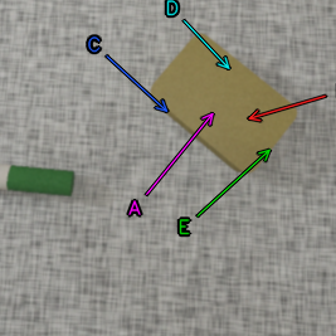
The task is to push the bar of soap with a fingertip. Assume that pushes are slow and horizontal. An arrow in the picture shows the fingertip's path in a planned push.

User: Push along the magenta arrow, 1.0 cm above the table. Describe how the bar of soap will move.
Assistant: It slides along with almost no turn.
